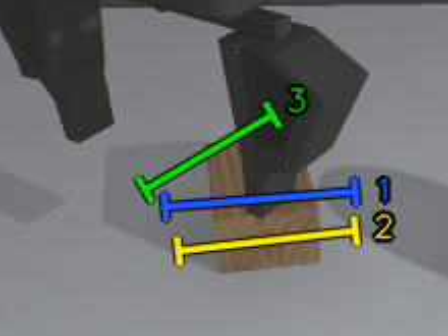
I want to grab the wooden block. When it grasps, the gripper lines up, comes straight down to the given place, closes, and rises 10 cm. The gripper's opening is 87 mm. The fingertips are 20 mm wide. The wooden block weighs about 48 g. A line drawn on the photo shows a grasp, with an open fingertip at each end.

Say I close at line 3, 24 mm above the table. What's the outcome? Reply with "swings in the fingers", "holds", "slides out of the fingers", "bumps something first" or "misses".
slides out of the fingers
